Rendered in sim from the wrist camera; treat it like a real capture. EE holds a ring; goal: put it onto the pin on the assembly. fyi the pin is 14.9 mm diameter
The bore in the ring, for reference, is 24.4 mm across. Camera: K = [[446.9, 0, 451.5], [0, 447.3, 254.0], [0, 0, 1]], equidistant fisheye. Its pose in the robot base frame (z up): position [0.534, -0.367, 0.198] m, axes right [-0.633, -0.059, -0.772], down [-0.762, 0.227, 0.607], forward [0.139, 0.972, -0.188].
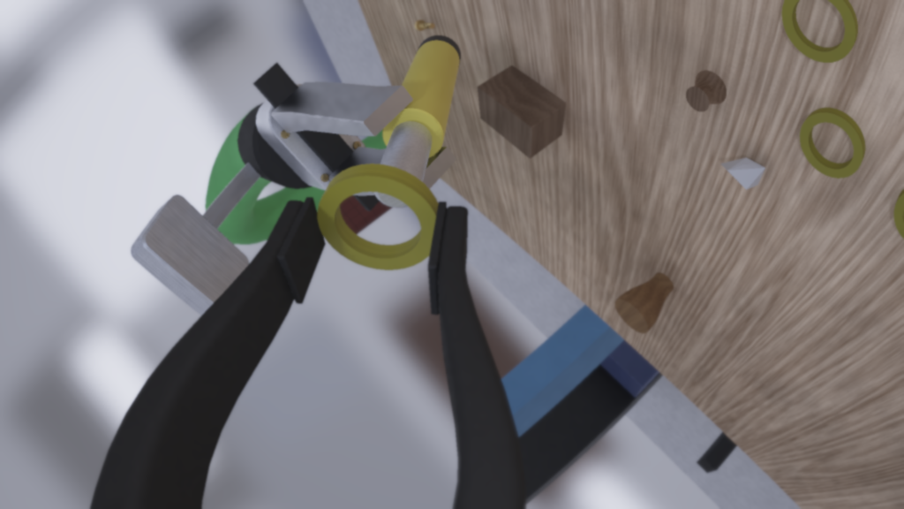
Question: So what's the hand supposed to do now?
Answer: It's lined up and straight, so guide it straight on.
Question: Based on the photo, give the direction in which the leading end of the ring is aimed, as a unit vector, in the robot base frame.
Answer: [0.58, 0.52, -0.63]
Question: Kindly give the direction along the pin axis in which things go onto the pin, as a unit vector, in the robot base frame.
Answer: [0.58, 0.52, -0.63]
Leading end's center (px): (381, 213)
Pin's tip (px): (395, 193)
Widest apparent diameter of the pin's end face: 36 px
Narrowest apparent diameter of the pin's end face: 28 px
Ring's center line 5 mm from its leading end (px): (377, 225)
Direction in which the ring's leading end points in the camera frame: [0.09, -0.71, 0.70]
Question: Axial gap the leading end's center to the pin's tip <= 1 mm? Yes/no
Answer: No
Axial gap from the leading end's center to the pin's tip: 11.4 mm
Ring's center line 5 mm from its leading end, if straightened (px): (377, 225)
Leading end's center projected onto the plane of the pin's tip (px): (388, 189)
